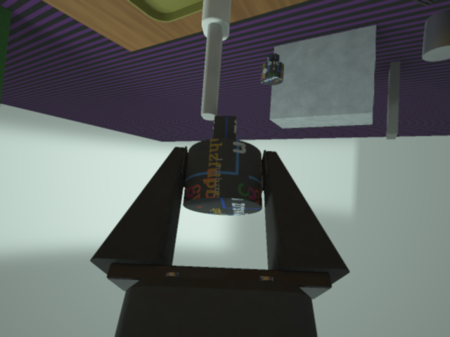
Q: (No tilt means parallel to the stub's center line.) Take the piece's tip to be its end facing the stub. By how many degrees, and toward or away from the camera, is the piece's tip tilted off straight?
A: 18.0 degrees, away from the camera.

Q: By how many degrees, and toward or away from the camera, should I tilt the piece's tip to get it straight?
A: 18.0 degrees, toward the camera.

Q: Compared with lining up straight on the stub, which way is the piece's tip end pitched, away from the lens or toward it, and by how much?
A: Away from the lens, 18.0°

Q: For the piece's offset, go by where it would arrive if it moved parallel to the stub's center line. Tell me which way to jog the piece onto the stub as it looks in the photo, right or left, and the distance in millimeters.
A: Left, 10.9 millimeters

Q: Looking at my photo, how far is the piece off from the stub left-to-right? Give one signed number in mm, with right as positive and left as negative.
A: +10.9 mm
